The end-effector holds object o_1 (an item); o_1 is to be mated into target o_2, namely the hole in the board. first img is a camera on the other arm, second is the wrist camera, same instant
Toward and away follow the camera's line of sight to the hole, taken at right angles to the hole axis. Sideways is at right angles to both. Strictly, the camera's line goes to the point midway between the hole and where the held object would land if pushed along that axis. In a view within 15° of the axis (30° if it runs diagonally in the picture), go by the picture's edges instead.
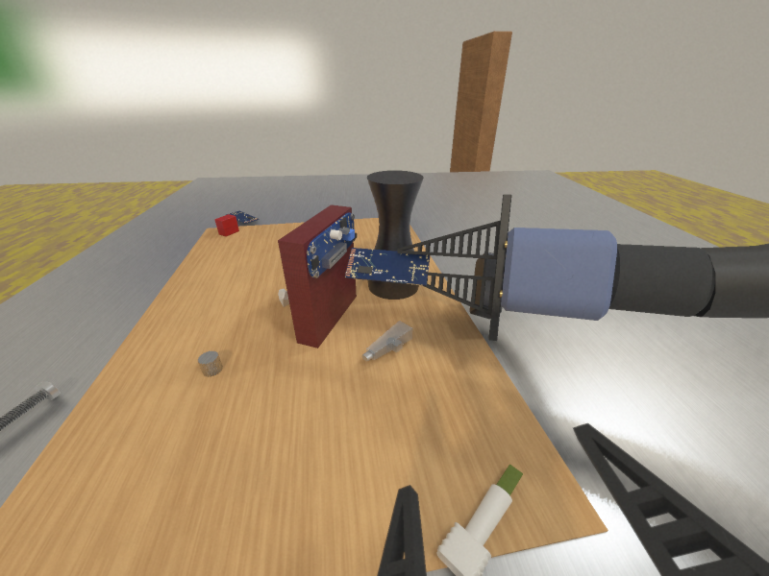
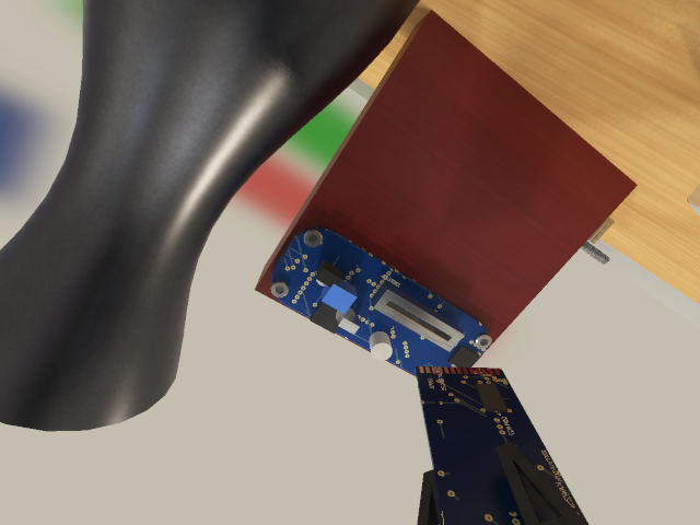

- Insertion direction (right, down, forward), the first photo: [-0.95, -0.17, 0.27]
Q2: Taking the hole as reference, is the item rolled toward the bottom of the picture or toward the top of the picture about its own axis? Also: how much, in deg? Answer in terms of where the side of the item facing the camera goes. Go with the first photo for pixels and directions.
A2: 34.4 degrees down
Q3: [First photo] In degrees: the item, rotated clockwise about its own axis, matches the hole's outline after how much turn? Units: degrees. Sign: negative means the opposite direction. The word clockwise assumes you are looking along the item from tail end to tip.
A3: 34.4
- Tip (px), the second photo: [457, 368]
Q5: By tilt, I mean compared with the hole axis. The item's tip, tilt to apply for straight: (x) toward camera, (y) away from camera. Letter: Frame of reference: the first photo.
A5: y
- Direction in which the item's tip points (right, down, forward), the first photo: [-0.98, -0.10, 0.18]
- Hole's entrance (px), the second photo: [419, 321]
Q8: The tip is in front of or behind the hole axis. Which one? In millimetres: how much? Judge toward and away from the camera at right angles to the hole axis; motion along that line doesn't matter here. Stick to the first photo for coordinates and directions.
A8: 12.3 mm in front
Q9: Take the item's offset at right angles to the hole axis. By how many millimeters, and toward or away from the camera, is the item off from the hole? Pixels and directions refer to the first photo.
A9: 12.3 mm toward the camera.
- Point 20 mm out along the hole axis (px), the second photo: [434, 355]
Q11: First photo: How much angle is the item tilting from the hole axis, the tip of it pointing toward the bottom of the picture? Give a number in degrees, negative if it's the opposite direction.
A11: 3.9
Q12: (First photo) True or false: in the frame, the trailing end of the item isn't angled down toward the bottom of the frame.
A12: True
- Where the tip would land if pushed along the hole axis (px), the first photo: [331, 259]
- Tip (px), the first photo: [348, 262]
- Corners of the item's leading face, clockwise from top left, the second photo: [414, 365], [501, 367], [500, 371], [414, 370]
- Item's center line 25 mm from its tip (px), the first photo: [377, 265]
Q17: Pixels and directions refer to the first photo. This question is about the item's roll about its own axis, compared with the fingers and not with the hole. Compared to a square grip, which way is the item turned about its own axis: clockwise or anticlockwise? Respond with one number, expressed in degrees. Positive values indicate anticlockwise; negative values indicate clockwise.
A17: -28.3
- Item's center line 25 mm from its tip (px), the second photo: [477, 422]
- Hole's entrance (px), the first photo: [338, 255]
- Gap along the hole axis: 15.6 mm
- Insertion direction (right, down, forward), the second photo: [-0.05, -0.37, 0.93]
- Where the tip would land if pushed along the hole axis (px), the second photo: [444, 342]
